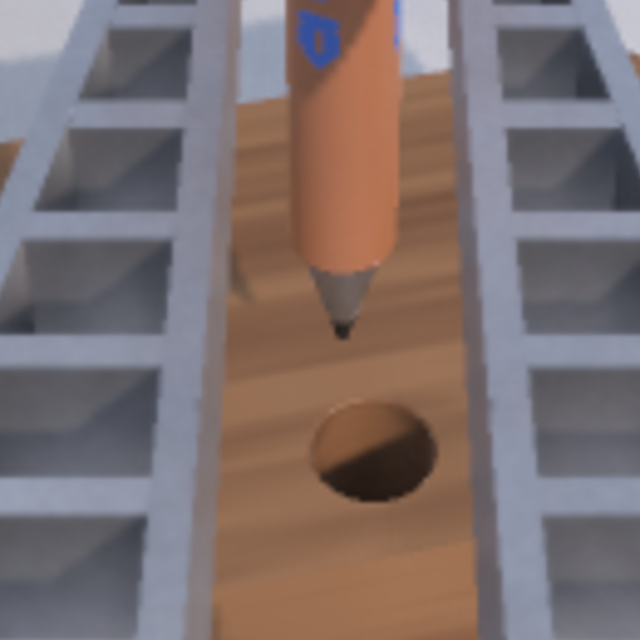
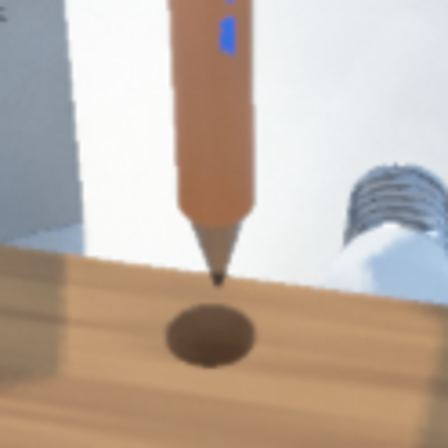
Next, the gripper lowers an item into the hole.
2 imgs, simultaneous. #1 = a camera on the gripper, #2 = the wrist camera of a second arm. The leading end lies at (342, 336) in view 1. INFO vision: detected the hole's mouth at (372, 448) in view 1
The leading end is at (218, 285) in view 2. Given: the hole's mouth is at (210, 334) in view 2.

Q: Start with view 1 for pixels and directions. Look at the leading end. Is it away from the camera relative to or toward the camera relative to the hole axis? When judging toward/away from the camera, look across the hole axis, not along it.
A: away
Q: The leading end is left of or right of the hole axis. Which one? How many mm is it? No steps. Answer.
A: 2.8 mm left
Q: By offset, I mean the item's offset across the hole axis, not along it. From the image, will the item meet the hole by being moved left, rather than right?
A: No
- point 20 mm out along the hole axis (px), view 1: (375, 294)
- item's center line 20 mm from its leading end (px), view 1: (343, 171)
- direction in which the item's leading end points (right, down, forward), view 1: [0.00, 0.83, 0.56]
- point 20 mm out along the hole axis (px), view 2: (206, 210)
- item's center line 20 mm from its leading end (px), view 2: (214, 151)
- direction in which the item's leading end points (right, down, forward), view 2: [0.03, 0.77, 0.64]
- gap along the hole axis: 11.6 mm
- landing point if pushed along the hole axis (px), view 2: (220, 355)
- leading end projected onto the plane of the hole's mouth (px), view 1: (342, 423)
